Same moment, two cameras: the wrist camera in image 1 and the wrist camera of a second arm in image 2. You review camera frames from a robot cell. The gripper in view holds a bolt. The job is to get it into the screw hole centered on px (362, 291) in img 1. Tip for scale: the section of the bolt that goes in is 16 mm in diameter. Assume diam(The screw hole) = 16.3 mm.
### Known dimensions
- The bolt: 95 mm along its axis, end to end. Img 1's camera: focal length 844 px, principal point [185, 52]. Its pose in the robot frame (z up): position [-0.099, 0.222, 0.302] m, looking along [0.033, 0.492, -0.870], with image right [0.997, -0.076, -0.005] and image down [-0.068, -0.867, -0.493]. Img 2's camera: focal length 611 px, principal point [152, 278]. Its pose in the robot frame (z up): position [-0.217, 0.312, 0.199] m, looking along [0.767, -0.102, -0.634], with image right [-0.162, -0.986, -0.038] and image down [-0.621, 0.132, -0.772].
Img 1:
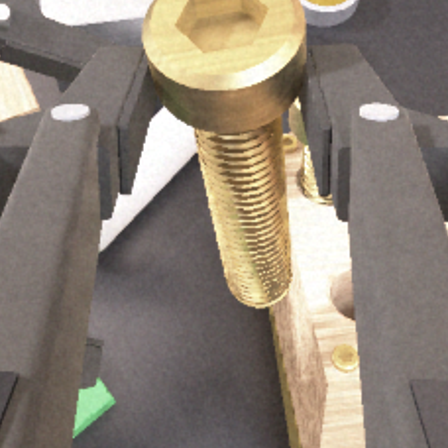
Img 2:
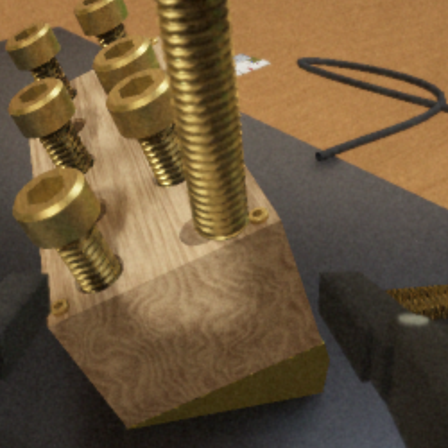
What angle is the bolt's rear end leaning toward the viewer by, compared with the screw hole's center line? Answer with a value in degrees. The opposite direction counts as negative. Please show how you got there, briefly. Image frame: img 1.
Tip at [259, 277]
50 mm back along its center line: [243, 170]
If it were straight, that would be at [262, 127]
The difference has a component of 39.8 px toward the viewer
At about 3.75 px/mm, that's 39.8 / 3.75 = 10.6 mm
Its rear end leans asin(10.6 / 50) = 12° that way, so its tip points away from the viewer
Answer: 12

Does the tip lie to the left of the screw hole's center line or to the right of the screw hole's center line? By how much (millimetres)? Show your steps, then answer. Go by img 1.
Tip at [259, 277], screw hole at [362, 291]
Gap along the axis ≈ 19.5 mm
Pushed straight in, it lands at [258, 323]
Its miss has a component of 100.2 px to the left
Scale that way ≈ 3.98 px/mm
Offset = 100.2 / 3.98 = 25.2 mm
Answer: Left, 25.2 mm

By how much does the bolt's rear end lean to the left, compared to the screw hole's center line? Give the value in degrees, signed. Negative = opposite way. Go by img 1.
3

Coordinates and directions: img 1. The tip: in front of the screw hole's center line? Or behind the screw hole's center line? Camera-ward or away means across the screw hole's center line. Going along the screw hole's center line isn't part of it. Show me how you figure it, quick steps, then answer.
Img 1: tip at [259, 277], screw hole at [362, 291]
Img 2: tip at [221, 222], screw hole at [200, 226]
Let g be the gap along the axis, d the offset away from img 1's camera, and s the offset to the right in img 1
s ≈ -25.2 mm
In img 1 it looks -1.7 mm out along the axis: 0.57 g + 0.81 d + 0.08 s = -1.7
In img 2 it looks 5.7 mm across the axis (right is positive): -0.96 d + 0.28 s = 5.7
Solving: g = 19.4 mm, d = -13.3 mm
Answer: In front

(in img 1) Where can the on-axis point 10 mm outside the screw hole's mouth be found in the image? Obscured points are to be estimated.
[365, 268]

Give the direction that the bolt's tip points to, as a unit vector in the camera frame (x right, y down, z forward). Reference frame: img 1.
[0.13, 0.62, 0.78]

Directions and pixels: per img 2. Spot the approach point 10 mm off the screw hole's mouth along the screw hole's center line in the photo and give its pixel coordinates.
[190, 204]

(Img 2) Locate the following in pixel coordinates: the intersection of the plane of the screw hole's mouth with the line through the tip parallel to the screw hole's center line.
[241, 269]

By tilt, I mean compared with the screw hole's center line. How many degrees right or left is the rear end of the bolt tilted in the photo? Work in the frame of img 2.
11° right.

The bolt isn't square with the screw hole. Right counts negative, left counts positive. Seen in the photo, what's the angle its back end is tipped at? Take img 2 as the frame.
-11°
